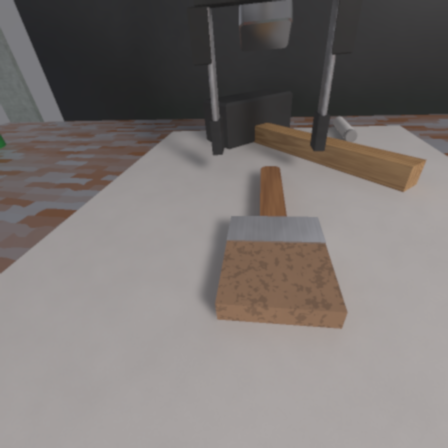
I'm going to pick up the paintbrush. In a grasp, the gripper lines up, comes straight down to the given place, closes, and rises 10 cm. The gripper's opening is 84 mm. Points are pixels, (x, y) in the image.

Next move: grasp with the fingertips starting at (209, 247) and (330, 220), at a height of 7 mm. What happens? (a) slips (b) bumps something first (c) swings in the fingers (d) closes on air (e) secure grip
e
